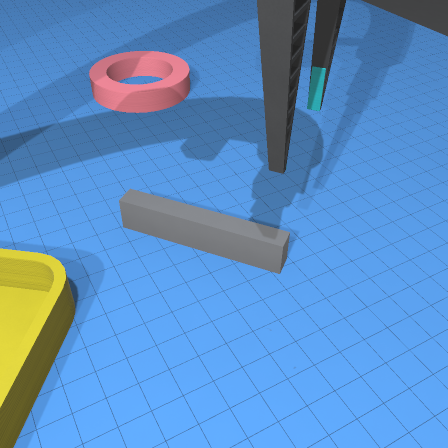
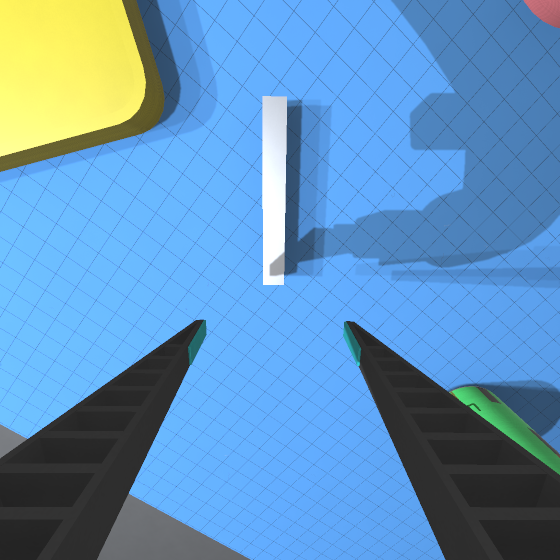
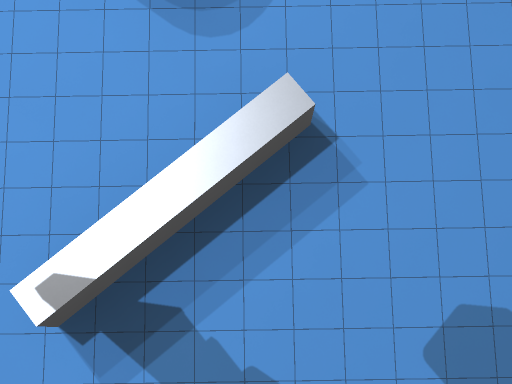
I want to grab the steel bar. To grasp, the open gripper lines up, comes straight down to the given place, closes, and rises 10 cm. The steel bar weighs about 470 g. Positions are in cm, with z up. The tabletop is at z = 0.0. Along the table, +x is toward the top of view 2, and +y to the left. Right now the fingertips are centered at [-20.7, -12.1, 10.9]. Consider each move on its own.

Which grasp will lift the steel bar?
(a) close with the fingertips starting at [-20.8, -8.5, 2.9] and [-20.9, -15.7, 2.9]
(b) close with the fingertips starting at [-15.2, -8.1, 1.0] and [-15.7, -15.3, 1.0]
(b)
